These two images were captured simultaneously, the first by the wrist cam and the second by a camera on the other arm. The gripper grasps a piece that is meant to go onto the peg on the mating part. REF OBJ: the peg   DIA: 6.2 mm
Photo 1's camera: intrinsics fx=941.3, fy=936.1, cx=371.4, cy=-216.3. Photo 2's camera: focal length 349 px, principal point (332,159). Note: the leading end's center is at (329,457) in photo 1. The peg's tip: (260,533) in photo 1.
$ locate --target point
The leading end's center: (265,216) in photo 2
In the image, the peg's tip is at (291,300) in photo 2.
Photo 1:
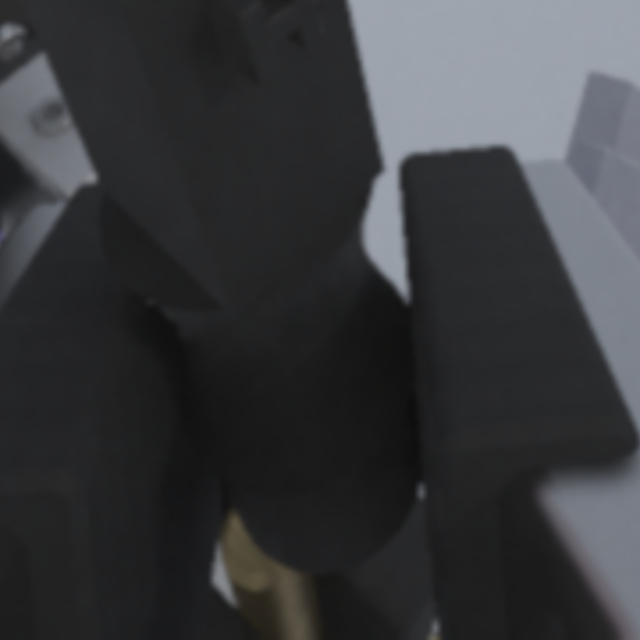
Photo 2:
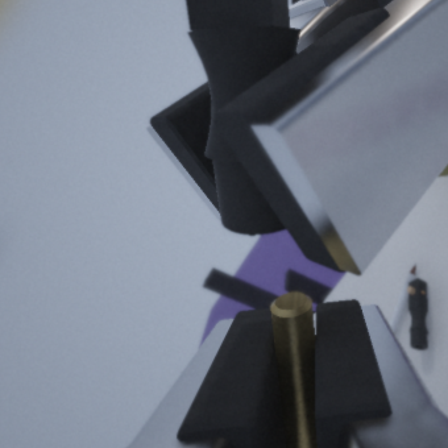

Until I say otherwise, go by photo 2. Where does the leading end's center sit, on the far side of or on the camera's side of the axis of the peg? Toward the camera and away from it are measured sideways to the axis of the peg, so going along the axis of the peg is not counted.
Far side
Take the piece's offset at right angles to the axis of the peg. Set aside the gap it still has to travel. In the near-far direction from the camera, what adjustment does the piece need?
Move it nearer the camera.
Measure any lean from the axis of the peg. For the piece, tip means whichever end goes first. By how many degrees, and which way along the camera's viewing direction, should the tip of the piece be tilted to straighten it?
6° toward the camera
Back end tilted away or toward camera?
toward
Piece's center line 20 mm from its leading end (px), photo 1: (266,264)
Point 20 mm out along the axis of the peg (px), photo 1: (224,386)
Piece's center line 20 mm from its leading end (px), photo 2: (251,86)
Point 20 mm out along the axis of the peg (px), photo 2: (277,168)
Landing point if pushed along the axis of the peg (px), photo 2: (272,285)
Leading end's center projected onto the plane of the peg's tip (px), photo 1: (341,538)
